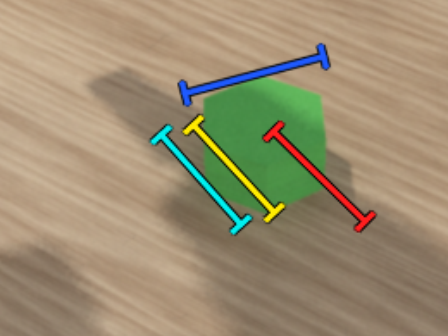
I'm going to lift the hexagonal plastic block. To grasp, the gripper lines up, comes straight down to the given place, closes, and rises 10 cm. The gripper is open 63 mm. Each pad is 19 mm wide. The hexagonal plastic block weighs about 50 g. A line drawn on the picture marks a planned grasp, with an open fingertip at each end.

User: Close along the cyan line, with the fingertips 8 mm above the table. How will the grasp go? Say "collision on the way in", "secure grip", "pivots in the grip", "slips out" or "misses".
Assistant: slips out
